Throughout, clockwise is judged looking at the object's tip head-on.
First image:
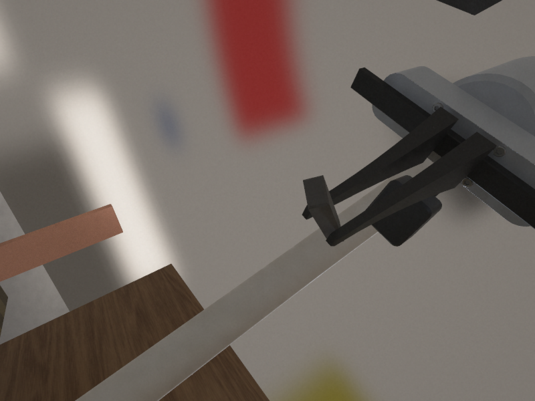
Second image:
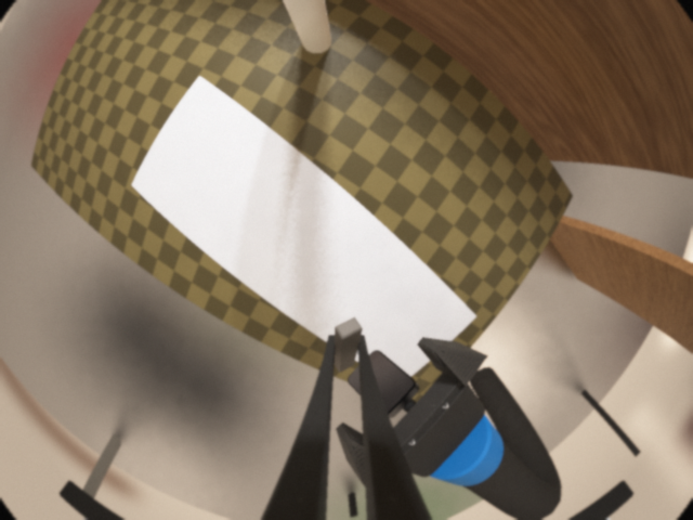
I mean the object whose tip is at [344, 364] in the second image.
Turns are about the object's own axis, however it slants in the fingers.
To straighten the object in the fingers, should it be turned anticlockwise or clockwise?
Anticlockwise
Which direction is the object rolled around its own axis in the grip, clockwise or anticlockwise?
Clockwise
